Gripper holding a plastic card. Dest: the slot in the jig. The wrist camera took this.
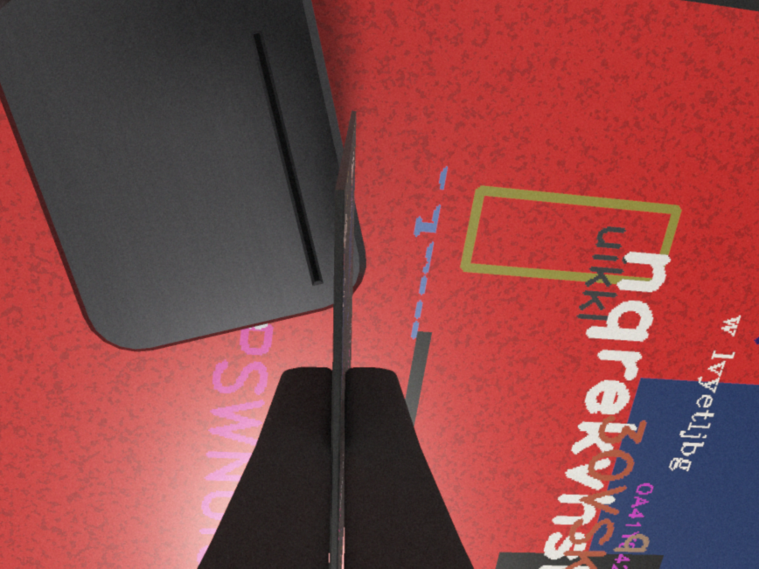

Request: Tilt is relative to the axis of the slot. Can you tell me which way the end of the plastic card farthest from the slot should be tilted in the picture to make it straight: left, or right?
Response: Right
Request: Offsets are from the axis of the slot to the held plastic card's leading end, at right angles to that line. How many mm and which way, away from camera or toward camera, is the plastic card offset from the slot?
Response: 14.5 mm away from the camera.
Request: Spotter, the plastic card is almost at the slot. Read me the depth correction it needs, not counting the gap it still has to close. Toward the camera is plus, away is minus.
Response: +14.5 mm
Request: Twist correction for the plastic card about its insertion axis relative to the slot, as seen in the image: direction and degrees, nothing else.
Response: counterclockwise 13°
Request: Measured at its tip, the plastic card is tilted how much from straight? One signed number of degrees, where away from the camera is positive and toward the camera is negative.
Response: +11°
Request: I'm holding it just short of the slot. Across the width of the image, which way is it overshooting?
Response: To the right.
